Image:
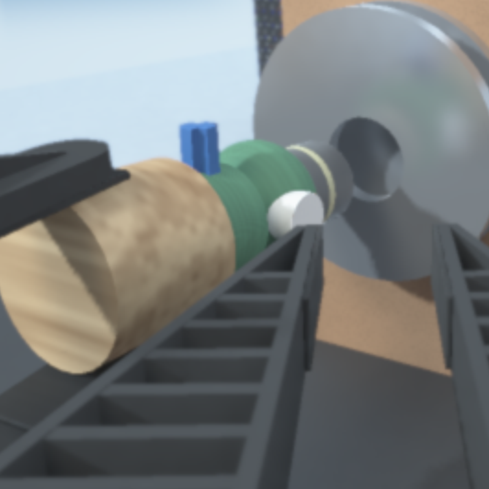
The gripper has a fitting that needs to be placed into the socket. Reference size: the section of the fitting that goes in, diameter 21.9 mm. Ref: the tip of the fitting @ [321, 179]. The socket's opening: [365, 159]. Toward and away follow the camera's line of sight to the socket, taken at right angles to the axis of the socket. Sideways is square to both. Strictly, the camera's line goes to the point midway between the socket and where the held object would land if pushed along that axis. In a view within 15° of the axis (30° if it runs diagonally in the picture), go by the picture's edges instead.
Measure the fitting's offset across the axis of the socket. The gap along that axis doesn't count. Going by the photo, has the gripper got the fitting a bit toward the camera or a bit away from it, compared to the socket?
A bit away from the camera, 8.1 mm.
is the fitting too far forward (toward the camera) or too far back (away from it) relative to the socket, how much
too far back, 8.1 mm
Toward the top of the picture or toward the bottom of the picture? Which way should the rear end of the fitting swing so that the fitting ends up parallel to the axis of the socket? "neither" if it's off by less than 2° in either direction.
Down
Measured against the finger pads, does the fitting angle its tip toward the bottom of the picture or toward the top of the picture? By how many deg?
6° down
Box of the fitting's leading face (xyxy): [290, 141, 353, 217]
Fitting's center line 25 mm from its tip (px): [260, 203]
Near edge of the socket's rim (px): [397, 142]
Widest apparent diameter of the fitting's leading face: 77 px
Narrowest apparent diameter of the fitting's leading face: 60 px
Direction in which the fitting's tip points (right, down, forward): [0.51, -0.21, 0.84]
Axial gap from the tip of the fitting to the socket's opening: 0.0109 m
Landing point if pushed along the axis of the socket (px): [342, 168]
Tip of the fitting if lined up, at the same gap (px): [344, 171]
